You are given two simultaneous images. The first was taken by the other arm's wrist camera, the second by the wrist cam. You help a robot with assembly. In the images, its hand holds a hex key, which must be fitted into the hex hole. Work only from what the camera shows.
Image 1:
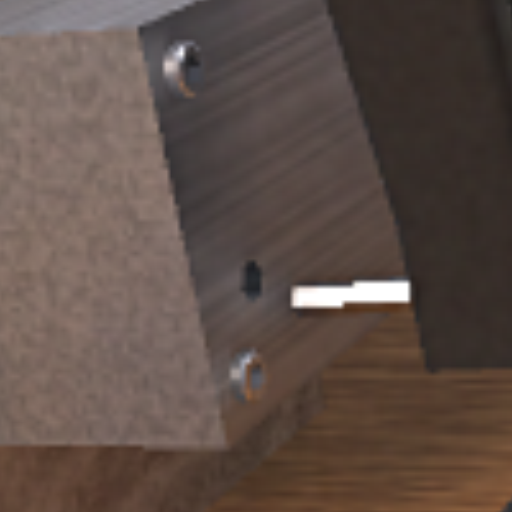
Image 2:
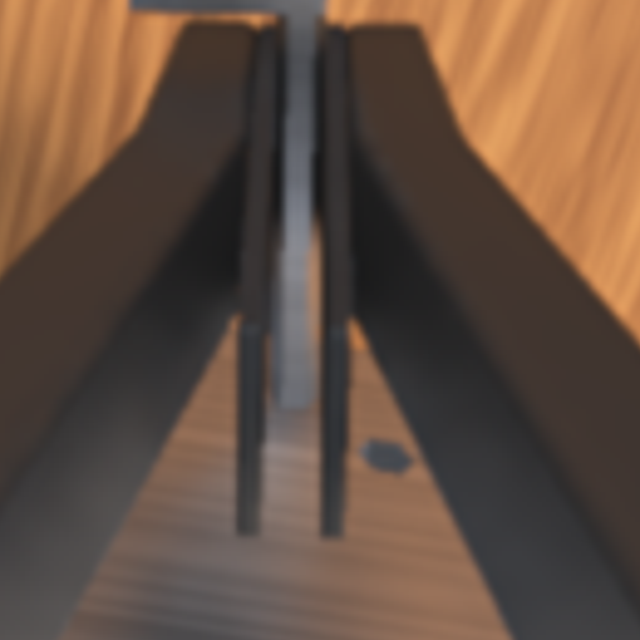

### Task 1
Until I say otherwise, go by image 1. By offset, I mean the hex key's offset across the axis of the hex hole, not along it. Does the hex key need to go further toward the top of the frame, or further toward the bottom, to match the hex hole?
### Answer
Further toward the top

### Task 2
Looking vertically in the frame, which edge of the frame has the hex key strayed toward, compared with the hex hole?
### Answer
The bottom edge

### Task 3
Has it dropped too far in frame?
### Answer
Yes

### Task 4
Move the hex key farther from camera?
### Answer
No

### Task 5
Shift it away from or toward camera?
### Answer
Toward

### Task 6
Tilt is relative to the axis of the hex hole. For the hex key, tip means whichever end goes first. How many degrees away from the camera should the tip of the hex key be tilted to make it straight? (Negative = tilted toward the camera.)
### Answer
9°
